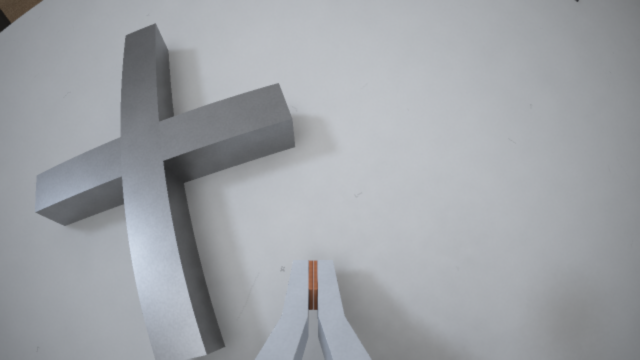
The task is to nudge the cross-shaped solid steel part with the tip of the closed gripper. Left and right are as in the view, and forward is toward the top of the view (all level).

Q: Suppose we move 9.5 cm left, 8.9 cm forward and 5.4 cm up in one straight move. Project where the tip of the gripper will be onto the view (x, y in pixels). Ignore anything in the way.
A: [85, 2]

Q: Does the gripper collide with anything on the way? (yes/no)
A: no

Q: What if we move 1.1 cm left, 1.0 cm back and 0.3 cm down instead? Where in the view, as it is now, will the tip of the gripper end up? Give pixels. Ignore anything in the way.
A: [281, 298]

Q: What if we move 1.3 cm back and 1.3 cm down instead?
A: [312, 306]

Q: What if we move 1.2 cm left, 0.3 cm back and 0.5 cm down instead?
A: [279, 280]

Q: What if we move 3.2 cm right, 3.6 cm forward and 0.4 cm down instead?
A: [393, 180]

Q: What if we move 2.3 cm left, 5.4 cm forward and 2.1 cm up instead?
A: [247, 105]

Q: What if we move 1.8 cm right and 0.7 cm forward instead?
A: [363, 252]
